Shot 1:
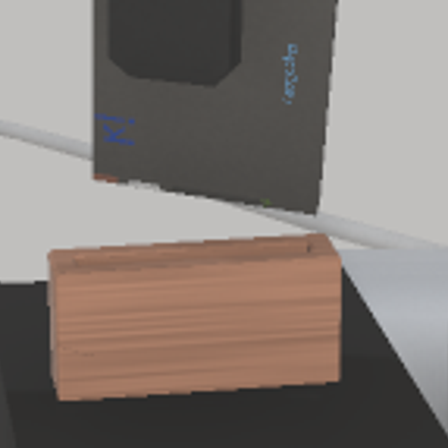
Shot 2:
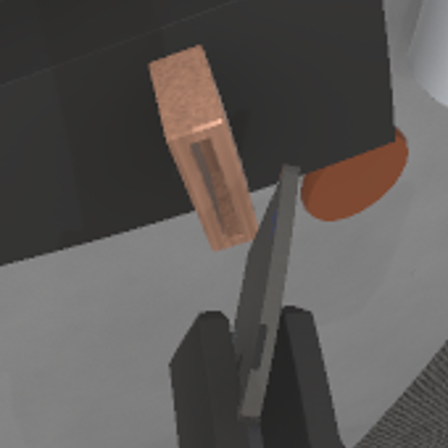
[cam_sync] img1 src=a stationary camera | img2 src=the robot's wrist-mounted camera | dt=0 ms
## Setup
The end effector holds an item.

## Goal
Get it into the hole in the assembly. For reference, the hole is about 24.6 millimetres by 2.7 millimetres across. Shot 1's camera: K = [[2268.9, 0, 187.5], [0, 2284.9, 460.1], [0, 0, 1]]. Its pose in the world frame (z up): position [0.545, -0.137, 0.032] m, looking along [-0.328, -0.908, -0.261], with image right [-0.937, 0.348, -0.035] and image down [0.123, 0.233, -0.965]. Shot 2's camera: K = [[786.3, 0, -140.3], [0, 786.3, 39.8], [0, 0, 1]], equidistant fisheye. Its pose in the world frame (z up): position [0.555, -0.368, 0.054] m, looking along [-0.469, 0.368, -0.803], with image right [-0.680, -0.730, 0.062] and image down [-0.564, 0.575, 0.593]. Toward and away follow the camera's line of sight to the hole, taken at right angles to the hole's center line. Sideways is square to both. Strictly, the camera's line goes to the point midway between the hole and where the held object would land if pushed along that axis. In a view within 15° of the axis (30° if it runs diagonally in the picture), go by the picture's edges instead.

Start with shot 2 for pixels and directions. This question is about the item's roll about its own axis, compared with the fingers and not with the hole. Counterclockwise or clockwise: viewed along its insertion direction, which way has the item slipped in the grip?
It has slipped counterclockwise in the grip.

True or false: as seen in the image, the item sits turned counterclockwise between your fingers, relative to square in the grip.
True
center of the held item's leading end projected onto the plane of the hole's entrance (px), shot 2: x=265, y=188
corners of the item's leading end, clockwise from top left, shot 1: x=97, y=169, x=319, y=204, x=316, y=217, x=92, y=181
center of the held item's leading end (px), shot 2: x=272, y=213
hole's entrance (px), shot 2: x=219, y=194
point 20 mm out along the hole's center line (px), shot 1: x=193, y=63

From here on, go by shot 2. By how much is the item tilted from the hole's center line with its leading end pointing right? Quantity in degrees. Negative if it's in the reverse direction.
21

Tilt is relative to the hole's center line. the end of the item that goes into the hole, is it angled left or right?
right
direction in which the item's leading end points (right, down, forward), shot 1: [-0.03, 0.69, 0.72]
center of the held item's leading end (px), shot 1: x=205, y=192
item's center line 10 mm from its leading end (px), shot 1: x=209, y=116
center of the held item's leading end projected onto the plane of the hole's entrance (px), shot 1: x=205, y=230
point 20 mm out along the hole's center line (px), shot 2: x=247, y=322
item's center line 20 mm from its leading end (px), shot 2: x=248, y=350

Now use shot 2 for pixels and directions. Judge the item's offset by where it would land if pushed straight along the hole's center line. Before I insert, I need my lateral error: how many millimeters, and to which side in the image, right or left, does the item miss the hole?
6.5 mm, right

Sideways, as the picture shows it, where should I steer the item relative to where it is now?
Further left

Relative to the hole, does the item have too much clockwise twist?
Yes.

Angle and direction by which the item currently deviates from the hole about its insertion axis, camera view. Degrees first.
21° clockwise
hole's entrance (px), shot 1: x=194, y=253
